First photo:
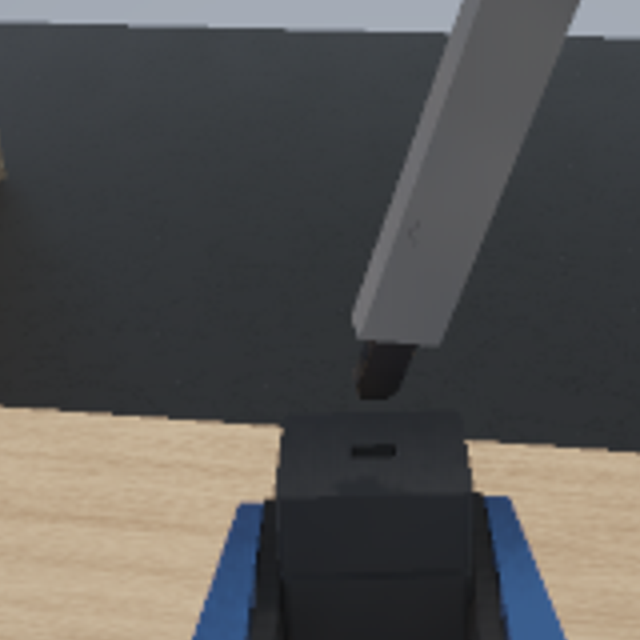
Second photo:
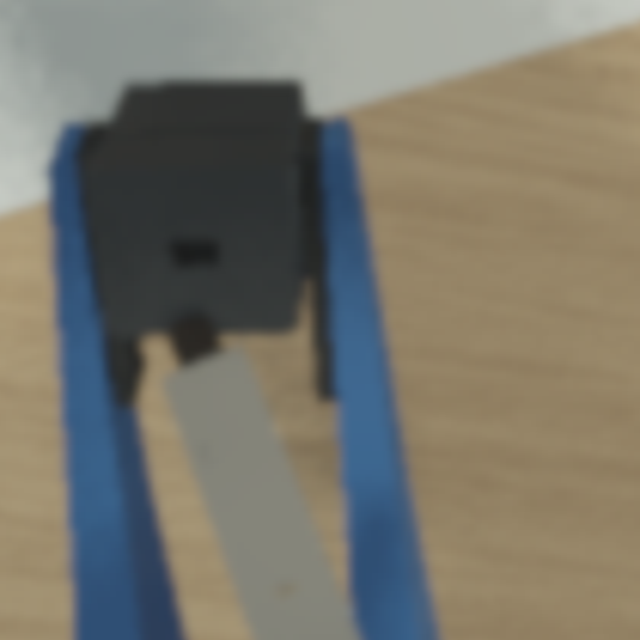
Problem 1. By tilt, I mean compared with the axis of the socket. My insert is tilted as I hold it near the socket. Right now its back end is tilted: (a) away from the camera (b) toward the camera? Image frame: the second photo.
a
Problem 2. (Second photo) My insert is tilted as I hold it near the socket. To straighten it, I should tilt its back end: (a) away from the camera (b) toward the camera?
b
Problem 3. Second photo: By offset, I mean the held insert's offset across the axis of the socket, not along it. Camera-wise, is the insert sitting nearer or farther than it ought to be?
farther
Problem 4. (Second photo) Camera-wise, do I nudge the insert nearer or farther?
nearer
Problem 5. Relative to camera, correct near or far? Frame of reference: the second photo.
Near
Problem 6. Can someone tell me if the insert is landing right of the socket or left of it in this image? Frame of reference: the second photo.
It's landing right of it.
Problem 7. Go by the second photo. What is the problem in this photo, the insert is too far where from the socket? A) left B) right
B
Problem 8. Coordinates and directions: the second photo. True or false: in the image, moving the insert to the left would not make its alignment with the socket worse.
True
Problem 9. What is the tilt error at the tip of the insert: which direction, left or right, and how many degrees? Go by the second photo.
Left, 21°
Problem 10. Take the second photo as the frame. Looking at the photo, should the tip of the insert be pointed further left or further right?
It should be pointed further right.
